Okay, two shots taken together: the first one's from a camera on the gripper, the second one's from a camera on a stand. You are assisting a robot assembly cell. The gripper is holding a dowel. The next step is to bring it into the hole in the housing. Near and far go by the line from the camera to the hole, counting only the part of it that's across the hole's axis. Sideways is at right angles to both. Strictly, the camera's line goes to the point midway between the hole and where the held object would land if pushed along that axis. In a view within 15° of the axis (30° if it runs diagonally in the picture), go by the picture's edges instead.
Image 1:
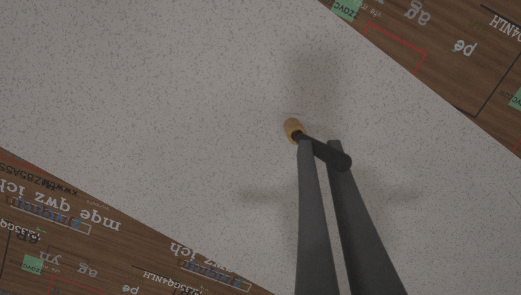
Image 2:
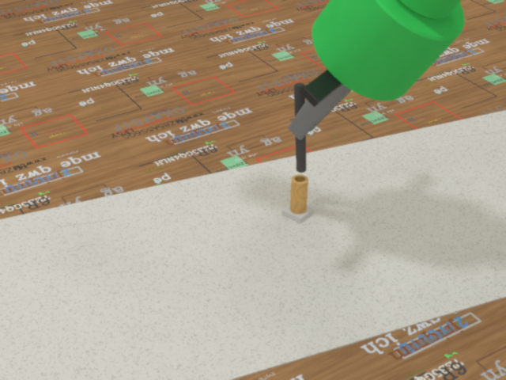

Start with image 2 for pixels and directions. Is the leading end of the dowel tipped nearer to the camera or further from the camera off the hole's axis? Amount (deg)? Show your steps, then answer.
Leading end at [301, 171]
50 mm back along its center line: [299, 109]
If it were straight, that would be at [304, 113]
The difference has a component of 4.5 px further from the camera
At about 0.66 px/mm, that's 4.5 / 0.66 = 6.8 mm
Its back end leans asin(6.8 / 50) = 8° that way, so its leading end points nearer to the camera
Final answer: 8° nearer
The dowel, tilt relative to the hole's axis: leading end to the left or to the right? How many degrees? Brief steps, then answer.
Leading end at [301, 171]
50 mm back along its center line: [299, 109]
If it were straight, that would be at [304, 113]
The difference has a component of 4.9 px to the left
At about 1.37 px/mm, that's 4.9 / 1.37 = 3.6 mm
Its back end leans asin(3.6 / 50) = 4° that way, so its leading end points to the right
Final answer: 4° right
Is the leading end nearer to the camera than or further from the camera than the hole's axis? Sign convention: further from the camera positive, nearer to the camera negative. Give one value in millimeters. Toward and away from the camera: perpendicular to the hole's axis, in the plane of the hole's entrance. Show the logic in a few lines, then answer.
Image 2: leading end at [301, 171], hole at [299, 178]
Image 1: leading end at [300, 138], hole at [297, 135]
Let g be the gap along the axis, d the offset away from image 2's camera, and s the offset to the right in image 2
s ≈ 0.8 mm
In image 2 it looks 5.9 mm out along the axis: 0.84 g + 0.55 d = 5.9
In image 1 it looks 0.8 mm across the axis (right is positive): 1.0 d - 0.03 s = 0.8
Solving: g = 6.5 mm, d = 0.8 mm
Final answer: 0.8
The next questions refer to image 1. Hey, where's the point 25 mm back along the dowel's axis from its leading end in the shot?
[311, 145]
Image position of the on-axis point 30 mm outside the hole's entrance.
[305, 149]
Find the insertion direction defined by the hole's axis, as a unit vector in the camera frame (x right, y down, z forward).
[0.00, -0.31, 0.95]
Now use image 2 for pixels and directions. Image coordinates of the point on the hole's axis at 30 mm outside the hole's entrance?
[301, 145]
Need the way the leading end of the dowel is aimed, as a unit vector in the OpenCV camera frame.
[0.05, 0.90, 0.44]
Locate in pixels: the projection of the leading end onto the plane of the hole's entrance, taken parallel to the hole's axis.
[301, 178]
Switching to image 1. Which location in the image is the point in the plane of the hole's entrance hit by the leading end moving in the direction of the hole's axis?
[299, 136]
